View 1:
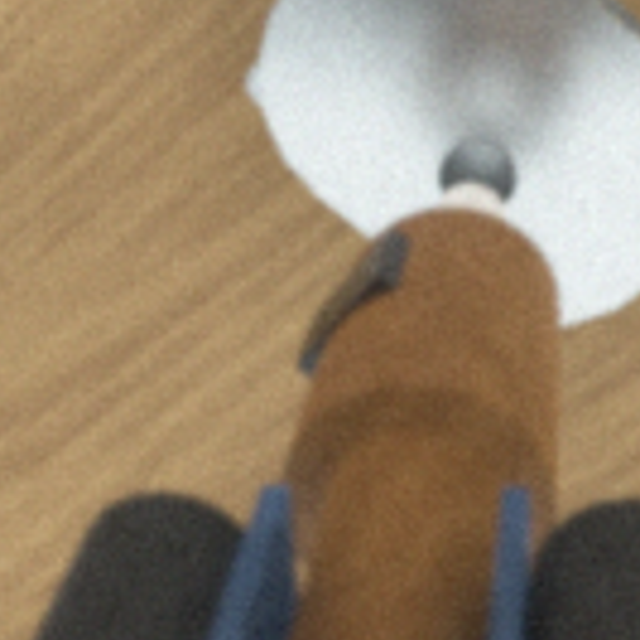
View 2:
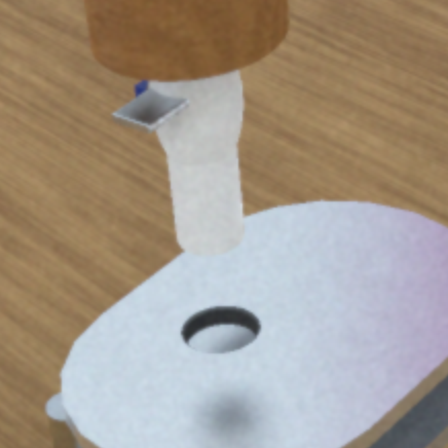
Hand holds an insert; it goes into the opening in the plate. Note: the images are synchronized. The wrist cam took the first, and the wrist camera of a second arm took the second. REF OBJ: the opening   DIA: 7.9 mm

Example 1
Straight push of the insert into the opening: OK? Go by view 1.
Yes. It's lined up and straight, so guide it straight in.
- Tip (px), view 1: (470, 216)
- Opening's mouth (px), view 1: (477, 178)
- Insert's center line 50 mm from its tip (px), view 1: (424, 466)
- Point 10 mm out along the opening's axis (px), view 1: (471, 210)
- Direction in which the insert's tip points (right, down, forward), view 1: [-0.01, -0.53, 0.85]
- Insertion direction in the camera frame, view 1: [-0.01, -0.53, 0.85]
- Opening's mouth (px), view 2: (220, 329)
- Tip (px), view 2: (211, 237)
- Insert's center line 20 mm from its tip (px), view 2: (192, 60)
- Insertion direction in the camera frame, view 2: [0.13, 0.75, 0.65]
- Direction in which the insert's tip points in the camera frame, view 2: [0.13, 0.75, 0.65]
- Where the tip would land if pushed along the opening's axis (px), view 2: (220, 329)
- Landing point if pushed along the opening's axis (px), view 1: (477, 178)
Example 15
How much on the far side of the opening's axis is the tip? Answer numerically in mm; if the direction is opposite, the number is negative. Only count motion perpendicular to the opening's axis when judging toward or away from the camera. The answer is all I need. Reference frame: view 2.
0.0
